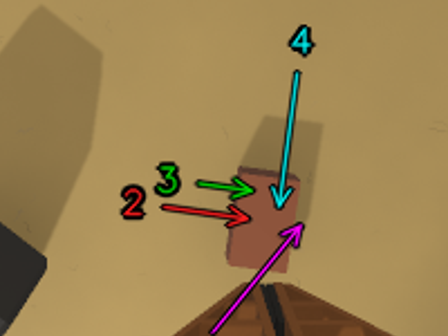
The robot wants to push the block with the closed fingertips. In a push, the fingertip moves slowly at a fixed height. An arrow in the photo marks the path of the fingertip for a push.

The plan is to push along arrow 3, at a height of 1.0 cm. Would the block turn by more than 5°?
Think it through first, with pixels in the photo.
The push goes from (198, 183) to (251, 190).
In the photo, it goes mostly right.
The center of mass is at (262, 218).
The push's line passes above the center of mass.
Pushing right, above the center of mass, turns it clockwise.
Answer: Yes.
